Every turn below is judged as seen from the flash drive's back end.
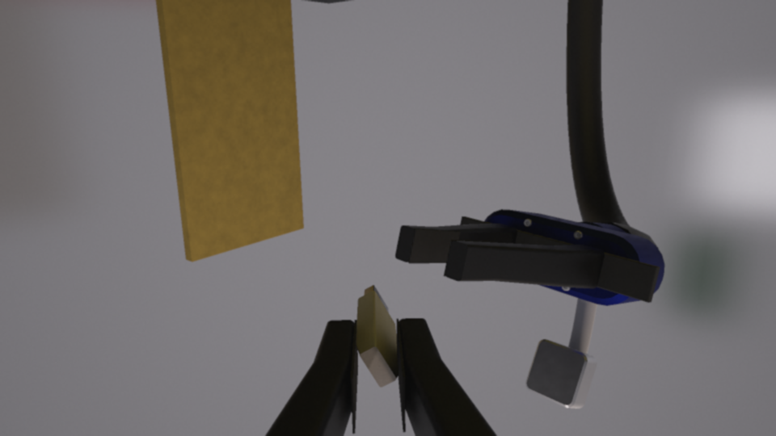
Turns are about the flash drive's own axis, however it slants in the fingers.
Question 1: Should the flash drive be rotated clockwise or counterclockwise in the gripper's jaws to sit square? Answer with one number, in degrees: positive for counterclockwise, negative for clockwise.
-28
